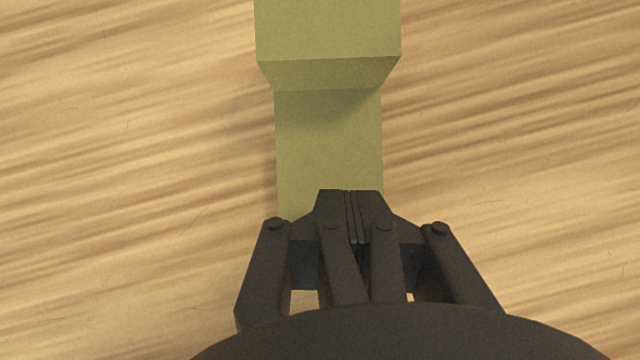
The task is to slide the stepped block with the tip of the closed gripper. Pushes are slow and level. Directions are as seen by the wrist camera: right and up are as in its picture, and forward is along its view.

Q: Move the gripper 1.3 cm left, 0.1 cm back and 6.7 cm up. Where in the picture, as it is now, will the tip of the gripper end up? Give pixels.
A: [311, 27]

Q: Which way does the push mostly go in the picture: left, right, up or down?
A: up

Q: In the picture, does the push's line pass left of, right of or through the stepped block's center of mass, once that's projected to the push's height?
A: Through it

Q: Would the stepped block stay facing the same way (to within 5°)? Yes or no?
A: Yes
